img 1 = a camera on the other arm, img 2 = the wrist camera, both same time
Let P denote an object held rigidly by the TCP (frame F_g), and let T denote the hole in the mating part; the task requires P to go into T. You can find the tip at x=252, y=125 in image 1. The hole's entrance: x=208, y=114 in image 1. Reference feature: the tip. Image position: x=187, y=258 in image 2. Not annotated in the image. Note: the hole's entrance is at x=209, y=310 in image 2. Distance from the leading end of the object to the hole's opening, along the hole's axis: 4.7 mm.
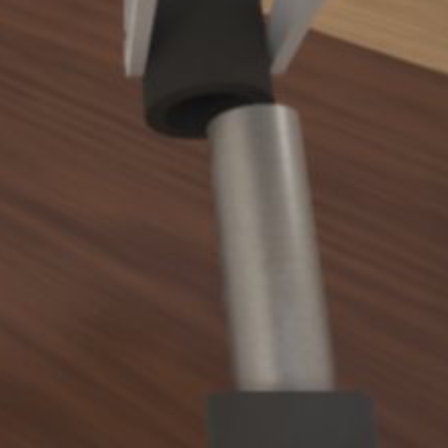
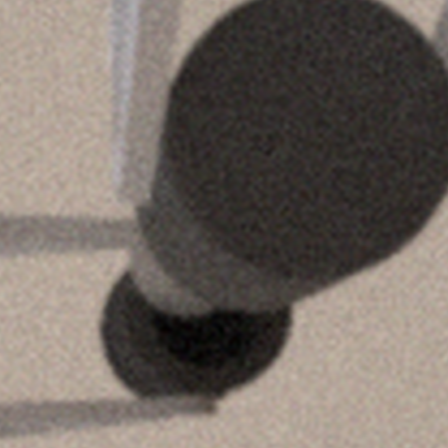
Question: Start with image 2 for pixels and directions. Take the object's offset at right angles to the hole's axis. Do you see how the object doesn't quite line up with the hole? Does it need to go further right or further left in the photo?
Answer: It needs to go further right.

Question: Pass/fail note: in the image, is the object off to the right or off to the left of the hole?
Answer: Off to the left

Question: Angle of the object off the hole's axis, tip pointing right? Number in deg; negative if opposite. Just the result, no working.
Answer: 0

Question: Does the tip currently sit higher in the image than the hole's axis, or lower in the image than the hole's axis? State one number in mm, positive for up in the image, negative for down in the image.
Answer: 7.6

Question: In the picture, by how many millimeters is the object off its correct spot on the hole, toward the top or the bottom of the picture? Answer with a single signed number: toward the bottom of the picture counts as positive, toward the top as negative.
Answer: -7.6 mm

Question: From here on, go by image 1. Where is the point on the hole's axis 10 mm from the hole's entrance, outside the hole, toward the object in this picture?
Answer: x=212, y=157

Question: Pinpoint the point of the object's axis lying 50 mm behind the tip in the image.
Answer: x=282, y=379

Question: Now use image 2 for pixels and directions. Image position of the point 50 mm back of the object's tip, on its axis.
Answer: x=249, y=195

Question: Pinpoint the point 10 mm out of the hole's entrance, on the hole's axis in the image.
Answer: x=220, y=303

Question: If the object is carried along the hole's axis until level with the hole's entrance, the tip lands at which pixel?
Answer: x=182, y=262

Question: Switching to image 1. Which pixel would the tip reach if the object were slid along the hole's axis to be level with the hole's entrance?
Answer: x=249, y=104

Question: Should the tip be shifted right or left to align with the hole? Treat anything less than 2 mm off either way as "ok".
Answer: Left
